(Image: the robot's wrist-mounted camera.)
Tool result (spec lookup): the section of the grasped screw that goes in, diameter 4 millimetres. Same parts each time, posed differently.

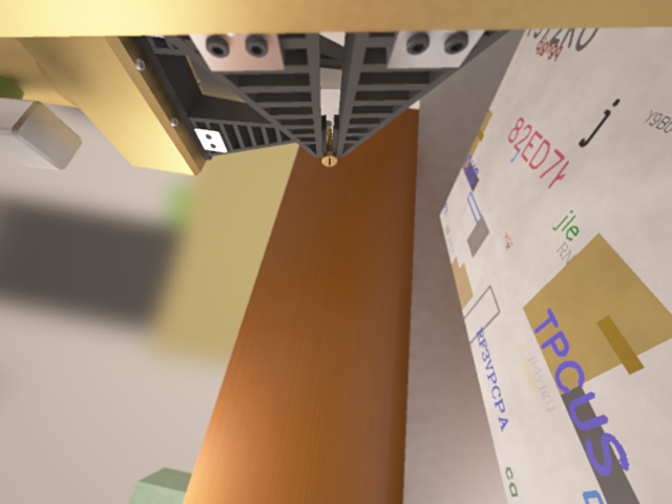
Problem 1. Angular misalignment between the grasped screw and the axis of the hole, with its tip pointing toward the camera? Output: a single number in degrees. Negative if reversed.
0

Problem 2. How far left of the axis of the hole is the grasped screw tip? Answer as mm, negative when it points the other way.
0.0

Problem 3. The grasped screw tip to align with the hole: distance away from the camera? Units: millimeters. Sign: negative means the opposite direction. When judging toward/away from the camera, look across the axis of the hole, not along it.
0.0

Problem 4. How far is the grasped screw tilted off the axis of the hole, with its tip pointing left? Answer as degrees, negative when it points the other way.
0

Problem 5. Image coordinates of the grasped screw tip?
(328, 129)

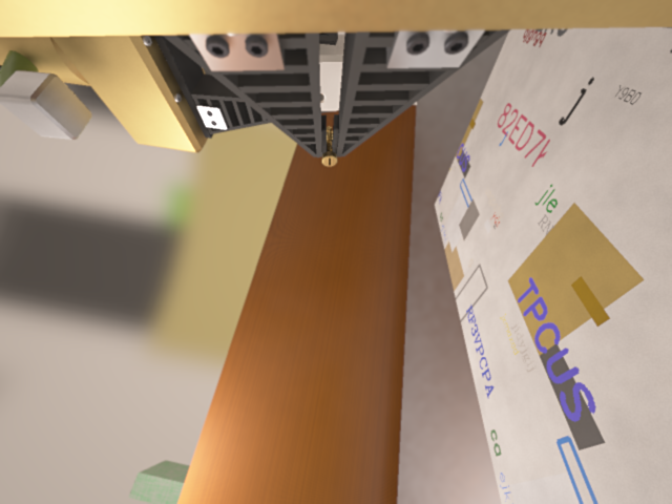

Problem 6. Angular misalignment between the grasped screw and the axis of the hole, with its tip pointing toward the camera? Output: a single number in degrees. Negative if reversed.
0

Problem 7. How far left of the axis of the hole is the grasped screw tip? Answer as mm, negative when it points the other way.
-4.0

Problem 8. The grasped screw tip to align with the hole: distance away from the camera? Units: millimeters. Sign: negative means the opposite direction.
+1.6

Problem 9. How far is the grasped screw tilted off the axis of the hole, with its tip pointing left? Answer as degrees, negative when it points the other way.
0

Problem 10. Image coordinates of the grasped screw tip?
(328, 129)

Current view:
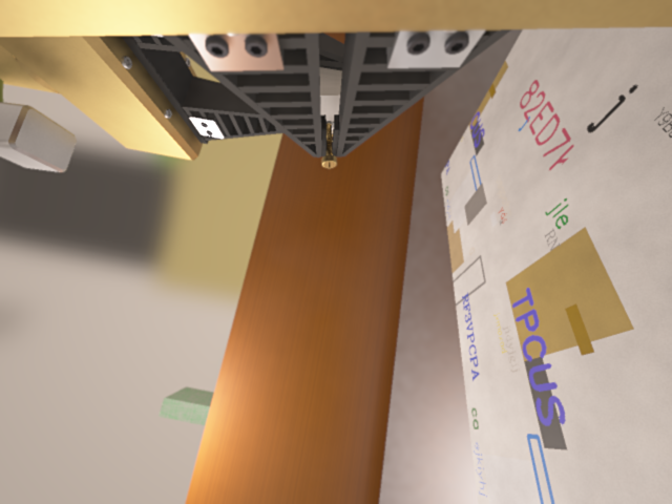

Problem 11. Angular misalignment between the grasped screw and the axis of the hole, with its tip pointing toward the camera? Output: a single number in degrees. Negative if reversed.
0

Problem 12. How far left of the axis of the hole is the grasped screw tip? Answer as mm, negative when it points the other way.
+0.2

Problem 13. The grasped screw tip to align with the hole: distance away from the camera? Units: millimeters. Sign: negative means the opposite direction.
+0.4

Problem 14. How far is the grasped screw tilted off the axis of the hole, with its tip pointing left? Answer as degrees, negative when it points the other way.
0

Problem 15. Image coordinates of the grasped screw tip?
(328, 125)

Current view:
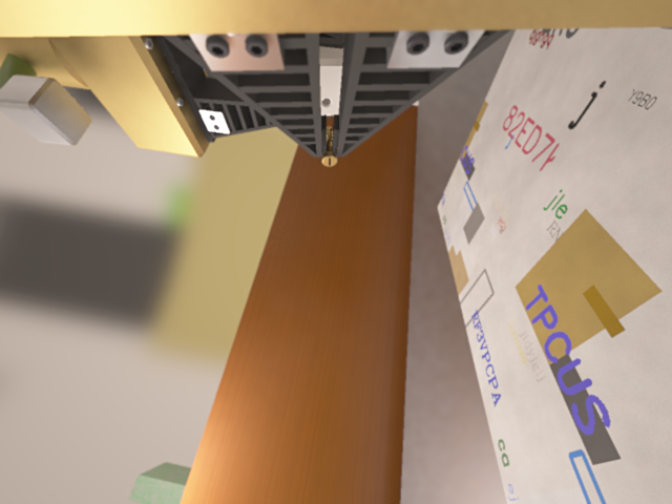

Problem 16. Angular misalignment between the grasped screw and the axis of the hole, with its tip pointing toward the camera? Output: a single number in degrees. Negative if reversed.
0

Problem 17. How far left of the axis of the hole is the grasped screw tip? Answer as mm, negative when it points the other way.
-0.5

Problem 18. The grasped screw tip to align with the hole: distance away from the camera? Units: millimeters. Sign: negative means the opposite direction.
0.0

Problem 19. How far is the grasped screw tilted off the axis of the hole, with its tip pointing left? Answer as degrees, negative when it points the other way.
0

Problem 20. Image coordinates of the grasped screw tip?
(328, 129)

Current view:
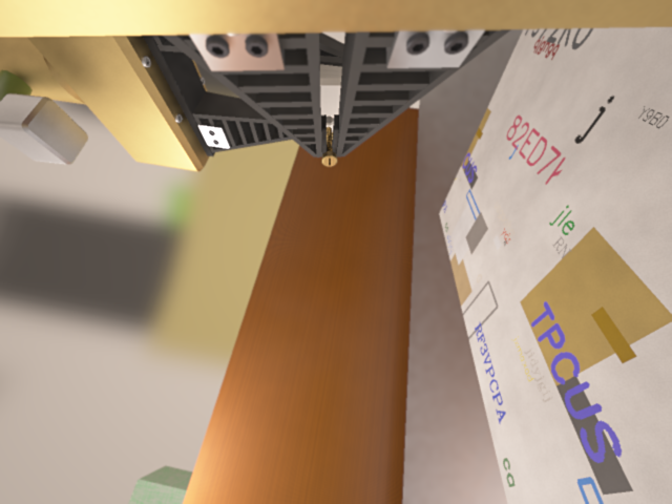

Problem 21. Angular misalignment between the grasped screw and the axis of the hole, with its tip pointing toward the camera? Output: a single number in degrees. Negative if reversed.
0

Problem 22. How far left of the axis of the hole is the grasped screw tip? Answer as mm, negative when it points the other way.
+0.5

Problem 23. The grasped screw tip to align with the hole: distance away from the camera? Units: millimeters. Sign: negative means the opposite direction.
+1.7

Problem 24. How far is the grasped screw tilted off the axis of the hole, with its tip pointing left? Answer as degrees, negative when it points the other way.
0

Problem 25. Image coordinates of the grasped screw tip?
(328, 129)

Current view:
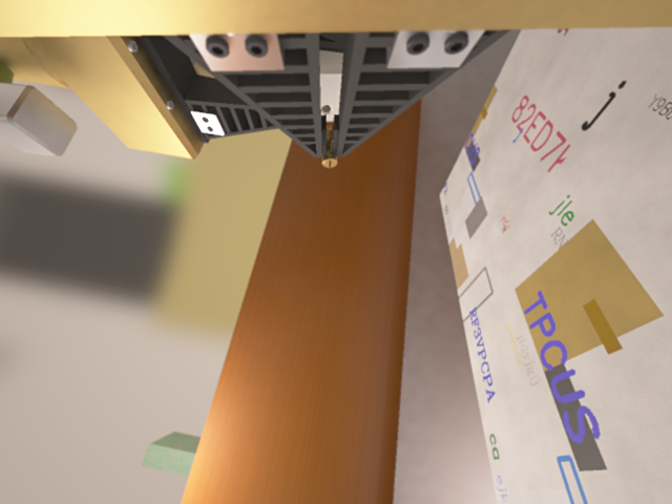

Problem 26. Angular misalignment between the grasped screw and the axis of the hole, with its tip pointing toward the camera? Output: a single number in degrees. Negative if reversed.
+3

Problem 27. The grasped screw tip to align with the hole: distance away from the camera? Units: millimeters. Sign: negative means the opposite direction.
-2.5

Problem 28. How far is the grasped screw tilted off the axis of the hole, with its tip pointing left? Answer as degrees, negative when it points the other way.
+2

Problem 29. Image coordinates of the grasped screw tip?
(327, 127)

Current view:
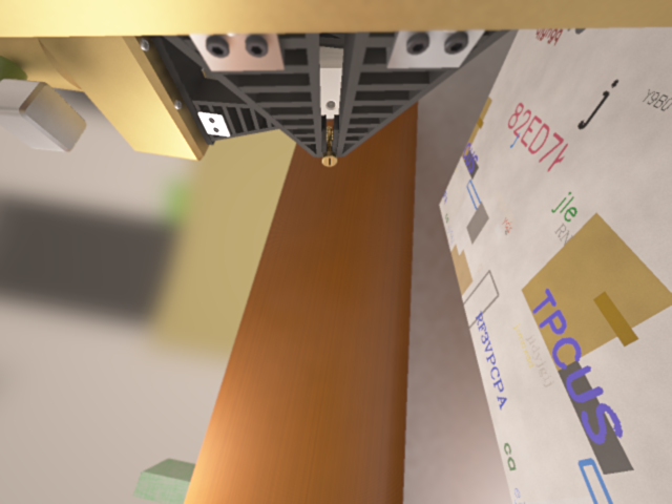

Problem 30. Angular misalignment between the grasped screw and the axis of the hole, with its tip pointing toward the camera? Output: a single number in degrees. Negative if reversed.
-1

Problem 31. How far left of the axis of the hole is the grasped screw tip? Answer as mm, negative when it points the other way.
+2.3

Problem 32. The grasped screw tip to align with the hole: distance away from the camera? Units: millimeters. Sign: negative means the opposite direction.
-3.1

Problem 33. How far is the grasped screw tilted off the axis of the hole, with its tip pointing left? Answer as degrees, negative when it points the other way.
0

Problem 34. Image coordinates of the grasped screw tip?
(328, 129)

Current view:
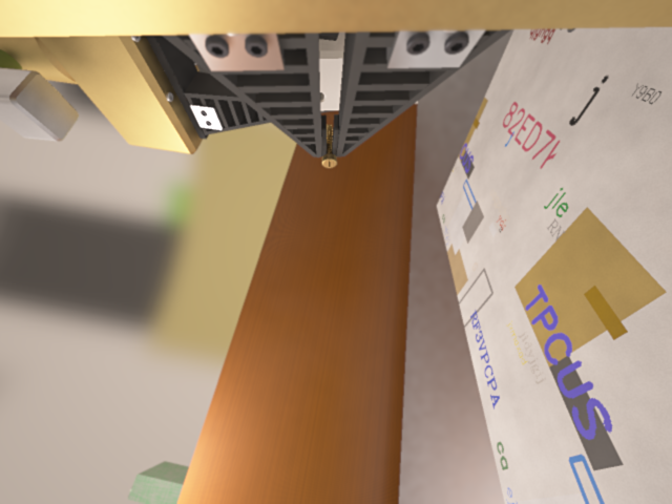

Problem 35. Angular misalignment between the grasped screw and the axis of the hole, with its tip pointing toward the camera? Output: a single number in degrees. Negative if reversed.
+8

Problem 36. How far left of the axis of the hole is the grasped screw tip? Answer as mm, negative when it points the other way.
-4.1

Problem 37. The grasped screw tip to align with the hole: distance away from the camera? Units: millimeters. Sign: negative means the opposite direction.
-2.6

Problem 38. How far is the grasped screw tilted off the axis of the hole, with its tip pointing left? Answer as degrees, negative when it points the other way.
-1

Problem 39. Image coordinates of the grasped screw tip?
(328, 126)
